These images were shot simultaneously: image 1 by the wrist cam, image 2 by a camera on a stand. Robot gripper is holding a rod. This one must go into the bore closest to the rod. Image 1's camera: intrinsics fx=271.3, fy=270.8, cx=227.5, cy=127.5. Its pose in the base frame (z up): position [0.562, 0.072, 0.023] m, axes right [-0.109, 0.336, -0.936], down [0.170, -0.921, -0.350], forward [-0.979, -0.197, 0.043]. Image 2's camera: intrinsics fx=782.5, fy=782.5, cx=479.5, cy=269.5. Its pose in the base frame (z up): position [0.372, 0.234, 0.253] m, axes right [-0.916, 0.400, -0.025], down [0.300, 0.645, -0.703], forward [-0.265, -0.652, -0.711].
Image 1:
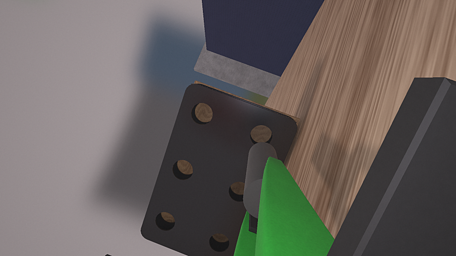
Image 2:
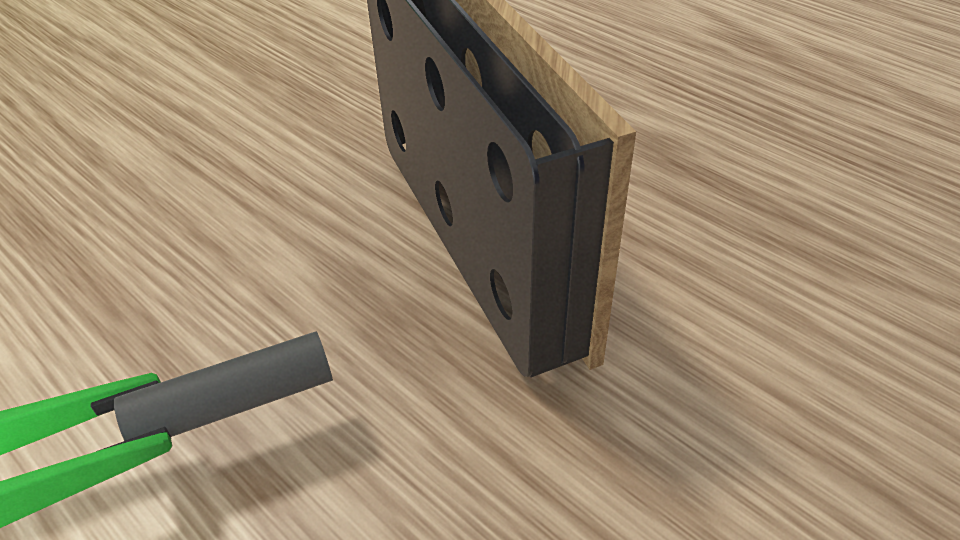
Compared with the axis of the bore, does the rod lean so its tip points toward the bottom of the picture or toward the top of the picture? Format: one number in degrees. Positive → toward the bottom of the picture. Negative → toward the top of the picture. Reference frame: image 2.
0
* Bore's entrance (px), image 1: (261, 136)
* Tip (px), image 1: (262, 155)
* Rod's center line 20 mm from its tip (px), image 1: (262, 163)
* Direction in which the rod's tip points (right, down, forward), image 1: [0.11, -0.17, 0.98]
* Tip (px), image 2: (324, 355)
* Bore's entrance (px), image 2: (500, 294)
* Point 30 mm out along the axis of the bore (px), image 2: (437, 316)
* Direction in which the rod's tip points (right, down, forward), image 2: [0.92, -0.30, 0.26]
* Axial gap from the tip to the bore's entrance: 80.6 mm
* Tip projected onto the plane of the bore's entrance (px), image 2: (501, 295)
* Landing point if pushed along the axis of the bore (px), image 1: (261, 135)
